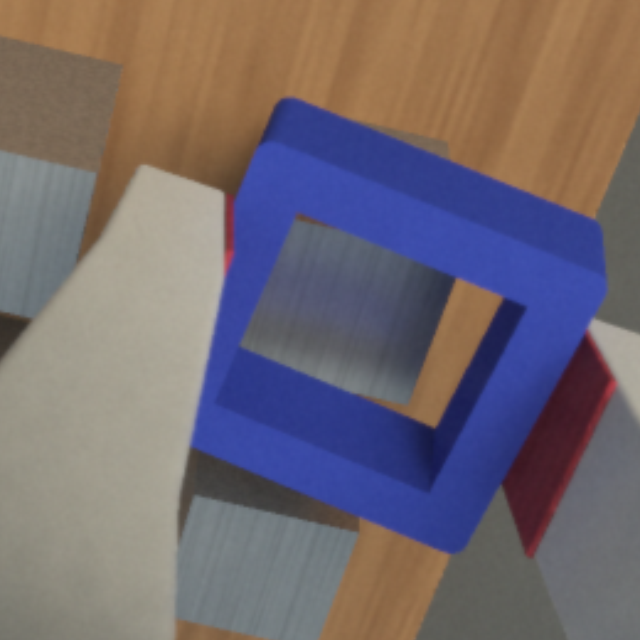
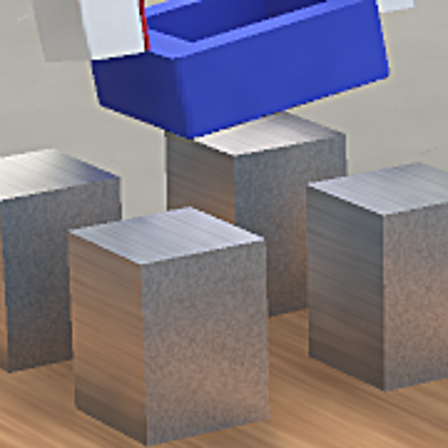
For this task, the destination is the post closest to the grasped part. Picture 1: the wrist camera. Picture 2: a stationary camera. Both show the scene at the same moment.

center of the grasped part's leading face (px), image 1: x=376, y=298
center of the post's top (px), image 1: x=345, y=313
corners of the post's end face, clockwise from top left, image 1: x=278, y=215, x=463, y=259, x=407, y=405, x=233, y=365
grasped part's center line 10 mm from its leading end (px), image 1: x=367, y=345
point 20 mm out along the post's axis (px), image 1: x=347, y=432
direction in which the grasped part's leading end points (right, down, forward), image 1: [0.21, -0.41, 0.89]
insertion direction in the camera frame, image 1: [0.10, -0.51, 0.85]
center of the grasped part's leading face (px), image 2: x=242, y=91
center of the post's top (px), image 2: x=254, y=131
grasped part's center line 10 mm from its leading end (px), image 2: x=230, y=26
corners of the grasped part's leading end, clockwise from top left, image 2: x=95, y=105, x=292, y=44, x=394, y=76, x=190, y=141
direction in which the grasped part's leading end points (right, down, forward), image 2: [0.19, 0.90, 0.39]
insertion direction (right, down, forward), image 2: [0.02, 0.92, 0.39]
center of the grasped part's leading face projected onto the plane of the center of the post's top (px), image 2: x=243, y=121
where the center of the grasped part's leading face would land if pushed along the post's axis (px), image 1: x=375, y=273

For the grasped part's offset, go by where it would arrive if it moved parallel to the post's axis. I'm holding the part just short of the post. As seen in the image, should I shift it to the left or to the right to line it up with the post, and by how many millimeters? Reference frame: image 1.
To the left, 3 mm

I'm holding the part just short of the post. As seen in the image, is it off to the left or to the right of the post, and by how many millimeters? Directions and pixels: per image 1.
To the right, 3 mm

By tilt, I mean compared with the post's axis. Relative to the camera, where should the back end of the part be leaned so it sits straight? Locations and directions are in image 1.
Away from the camera

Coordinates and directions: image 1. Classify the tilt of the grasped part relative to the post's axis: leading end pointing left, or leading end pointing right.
right

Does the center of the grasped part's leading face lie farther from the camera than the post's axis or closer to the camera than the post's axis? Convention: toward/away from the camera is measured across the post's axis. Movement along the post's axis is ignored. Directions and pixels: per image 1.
closer

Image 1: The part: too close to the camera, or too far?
Too close

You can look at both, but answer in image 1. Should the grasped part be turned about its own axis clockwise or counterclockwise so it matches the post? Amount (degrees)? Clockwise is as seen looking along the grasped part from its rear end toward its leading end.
counterclockwise, 6 deg

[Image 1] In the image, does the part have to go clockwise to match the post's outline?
No.

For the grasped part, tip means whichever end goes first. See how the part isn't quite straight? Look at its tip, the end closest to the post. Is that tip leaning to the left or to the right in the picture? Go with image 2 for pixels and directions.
Right

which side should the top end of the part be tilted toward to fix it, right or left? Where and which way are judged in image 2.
right
